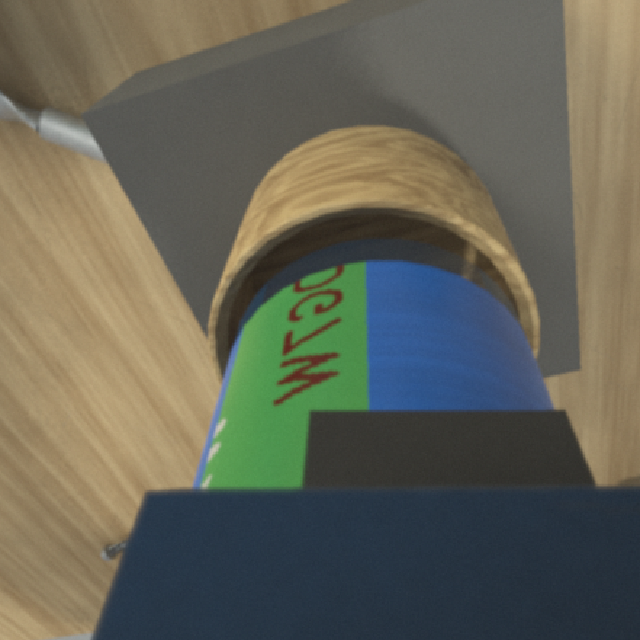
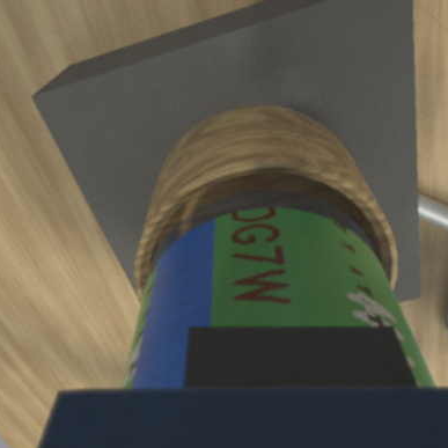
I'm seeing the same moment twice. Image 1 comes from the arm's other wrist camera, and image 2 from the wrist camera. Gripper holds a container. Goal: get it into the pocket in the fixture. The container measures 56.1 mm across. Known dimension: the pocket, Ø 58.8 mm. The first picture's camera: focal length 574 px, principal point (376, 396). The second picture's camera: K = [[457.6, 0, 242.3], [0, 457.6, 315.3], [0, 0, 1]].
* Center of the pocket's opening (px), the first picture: (374, 360)
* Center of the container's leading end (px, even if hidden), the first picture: (379, 367)
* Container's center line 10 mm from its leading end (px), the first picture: (381, 400)
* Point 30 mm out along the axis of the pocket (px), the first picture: (378, 473)
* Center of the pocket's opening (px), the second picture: (266, 288)
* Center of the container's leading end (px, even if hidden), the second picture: (263, 292)
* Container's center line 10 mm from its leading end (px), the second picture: (265, 318)
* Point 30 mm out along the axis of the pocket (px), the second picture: (276, 377)
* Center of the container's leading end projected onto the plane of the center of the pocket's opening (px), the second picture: (262, 287)
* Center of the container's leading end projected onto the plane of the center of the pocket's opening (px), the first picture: (379, 361)

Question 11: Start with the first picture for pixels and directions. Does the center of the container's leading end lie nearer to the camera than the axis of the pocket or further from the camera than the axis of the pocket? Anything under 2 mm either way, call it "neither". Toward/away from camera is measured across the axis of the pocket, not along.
neither

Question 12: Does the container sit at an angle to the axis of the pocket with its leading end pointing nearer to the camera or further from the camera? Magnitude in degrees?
0°

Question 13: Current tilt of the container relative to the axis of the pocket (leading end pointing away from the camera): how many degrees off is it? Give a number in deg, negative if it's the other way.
0
